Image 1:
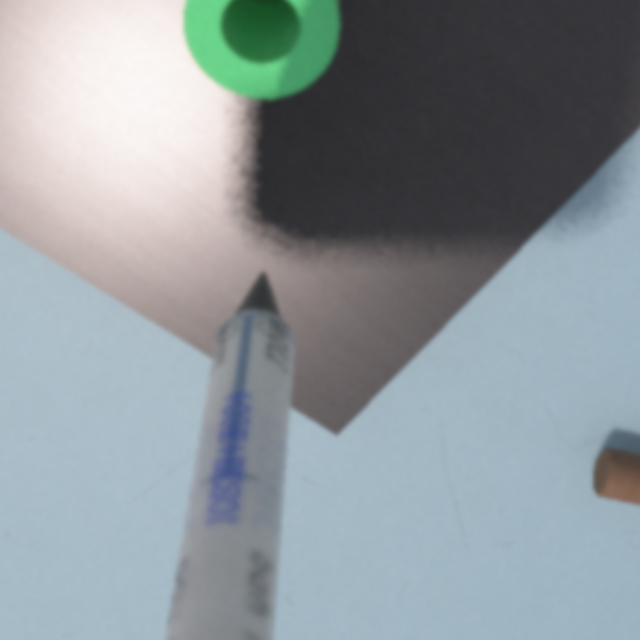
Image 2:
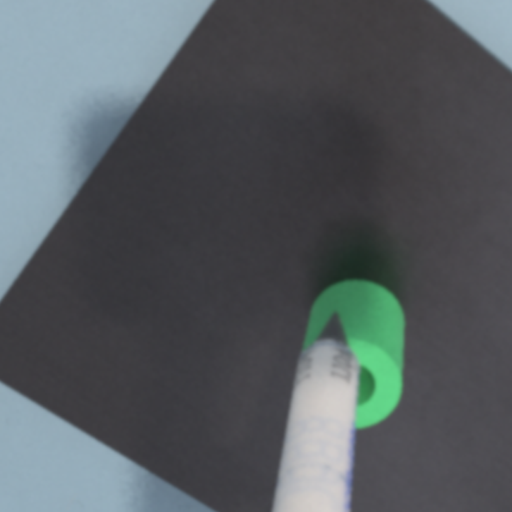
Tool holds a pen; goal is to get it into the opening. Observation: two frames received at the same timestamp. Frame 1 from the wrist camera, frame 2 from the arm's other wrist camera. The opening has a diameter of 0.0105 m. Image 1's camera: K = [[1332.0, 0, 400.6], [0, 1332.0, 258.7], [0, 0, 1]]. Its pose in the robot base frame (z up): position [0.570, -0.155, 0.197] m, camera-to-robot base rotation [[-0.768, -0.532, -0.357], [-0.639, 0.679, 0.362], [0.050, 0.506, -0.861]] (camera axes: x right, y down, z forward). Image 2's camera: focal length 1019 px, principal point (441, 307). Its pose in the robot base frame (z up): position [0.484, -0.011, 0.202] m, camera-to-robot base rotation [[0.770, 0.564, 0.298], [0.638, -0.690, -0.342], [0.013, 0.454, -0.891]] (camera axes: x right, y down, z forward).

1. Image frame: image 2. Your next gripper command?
Move the pen 4.3 mm right and 25.6 mm away from the camera. Then push it straight in.
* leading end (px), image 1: (263, 275)
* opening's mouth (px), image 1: (260, 26)
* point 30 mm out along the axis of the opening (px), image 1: (249, 121)
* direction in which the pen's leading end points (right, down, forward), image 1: [-0.03, -0.48, 0.88]
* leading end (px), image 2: (335, 313)
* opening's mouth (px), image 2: (349, 384)
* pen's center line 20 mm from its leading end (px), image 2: (327, 378)
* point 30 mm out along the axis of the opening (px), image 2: (337, 476)
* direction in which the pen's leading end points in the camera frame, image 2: [-0.03, -0.48, 0.88]
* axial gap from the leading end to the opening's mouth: 20.0 mm
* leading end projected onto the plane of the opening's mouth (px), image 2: (344, 264)
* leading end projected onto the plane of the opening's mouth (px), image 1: (268, 201)

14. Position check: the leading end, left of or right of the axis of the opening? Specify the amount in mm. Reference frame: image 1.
3.3 mm right
